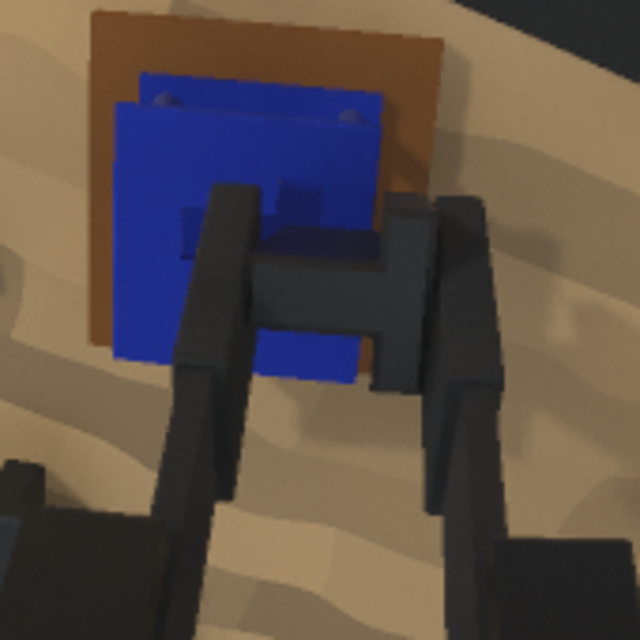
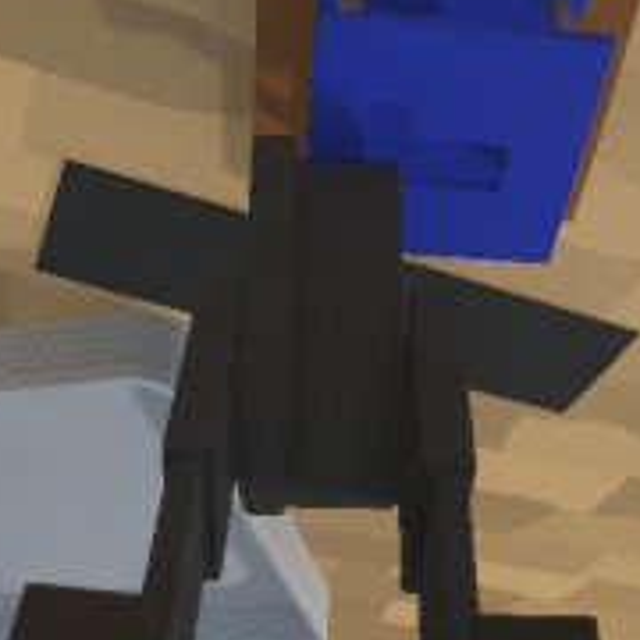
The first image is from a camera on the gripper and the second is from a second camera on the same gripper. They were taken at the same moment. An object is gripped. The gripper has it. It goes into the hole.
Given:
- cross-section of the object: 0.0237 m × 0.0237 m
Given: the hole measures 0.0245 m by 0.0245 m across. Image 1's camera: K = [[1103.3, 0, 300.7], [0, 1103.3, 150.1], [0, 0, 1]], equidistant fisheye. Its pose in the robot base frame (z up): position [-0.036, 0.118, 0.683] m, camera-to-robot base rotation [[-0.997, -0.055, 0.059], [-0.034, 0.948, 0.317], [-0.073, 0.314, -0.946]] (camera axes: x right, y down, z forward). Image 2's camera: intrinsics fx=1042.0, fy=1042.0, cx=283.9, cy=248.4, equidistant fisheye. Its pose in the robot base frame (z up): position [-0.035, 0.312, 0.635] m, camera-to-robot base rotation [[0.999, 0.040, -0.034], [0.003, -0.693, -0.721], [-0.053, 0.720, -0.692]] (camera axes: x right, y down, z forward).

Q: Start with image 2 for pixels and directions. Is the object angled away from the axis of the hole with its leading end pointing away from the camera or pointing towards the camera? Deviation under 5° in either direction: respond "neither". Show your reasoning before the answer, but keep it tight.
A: If it were straight, the object would be seen about 42° from end-on
It's seen about 60° from end-on
Its rear end leans 60 - 42 = 18° away from the camera, so its leading end points towards the camera
Answer: Towards

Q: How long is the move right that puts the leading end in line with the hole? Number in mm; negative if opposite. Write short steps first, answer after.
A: Leading end at (326, 171), hole at (434, 164)
Gap along the axis ≈ 3.4 mm
Pushed straight in, it lands at (326, 157)
Its miss has a component of 107.9 px left
Scale that way ≈ 5.92 px/mm
Offset = 107.9 / 5.92 = 18.2 mm
Answer: 18.2
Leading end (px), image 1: (351, 256)
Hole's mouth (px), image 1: (249, 239)
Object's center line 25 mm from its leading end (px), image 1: (346, 272)
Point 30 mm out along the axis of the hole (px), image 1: (227, 315)
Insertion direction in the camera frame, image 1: [0.07, -0.31, 0.95]
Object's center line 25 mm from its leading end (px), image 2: (323, 310)
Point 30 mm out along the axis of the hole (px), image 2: (444, 297)
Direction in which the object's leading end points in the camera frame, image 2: [0.03, -0.90, 0.43]
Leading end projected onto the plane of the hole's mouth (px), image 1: (352, 248)

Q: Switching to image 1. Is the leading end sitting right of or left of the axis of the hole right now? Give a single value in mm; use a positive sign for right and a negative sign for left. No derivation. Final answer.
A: 18.2
